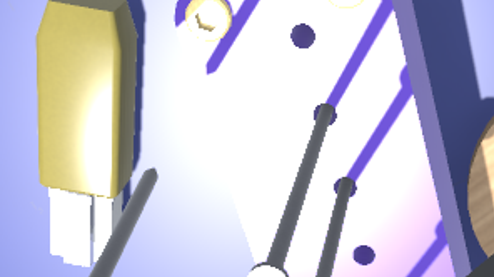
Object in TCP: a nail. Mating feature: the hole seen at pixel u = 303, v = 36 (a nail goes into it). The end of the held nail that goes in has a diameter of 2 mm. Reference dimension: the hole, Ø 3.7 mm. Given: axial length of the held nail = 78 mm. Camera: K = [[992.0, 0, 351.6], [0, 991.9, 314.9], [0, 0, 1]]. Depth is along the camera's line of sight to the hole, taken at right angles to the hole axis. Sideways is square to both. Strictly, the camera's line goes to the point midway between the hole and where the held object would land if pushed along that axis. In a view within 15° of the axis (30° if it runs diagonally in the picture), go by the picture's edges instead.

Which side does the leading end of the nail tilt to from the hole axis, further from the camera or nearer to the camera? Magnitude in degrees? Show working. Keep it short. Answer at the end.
If it were straight, the nail would be seen about 28° from end-on
It's seen about 22° from end-on
Its back end leans 28 - 22 = 6° nearer to the camera, so its leading end points further from the camera
Answer: Further, 6 degrees

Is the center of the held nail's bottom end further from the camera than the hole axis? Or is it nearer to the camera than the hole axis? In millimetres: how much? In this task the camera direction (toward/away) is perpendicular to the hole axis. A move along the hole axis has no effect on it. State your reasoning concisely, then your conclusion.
Leading end at (154, 168), hole at (303, 36)
Gap along the axis ≈ 19.2 mm
Pushed straight in, it lands at (187, 118)
Its miss has a component of 130.9 px further from the camera
Scale that way ≈ 6.4 px/mm
Offset = 130.9 / 6.4 = 20.5 mm
Answer: Further, 20.5 mm

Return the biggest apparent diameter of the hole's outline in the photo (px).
26 px

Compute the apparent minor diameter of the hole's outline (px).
25 px

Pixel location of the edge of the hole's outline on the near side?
(309, 25)

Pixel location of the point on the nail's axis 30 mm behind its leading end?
(107, 261)

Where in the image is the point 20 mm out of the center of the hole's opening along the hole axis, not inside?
(281, 81)

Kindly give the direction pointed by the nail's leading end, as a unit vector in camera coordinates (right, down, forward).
[-0.01, -0.47, 0.88]
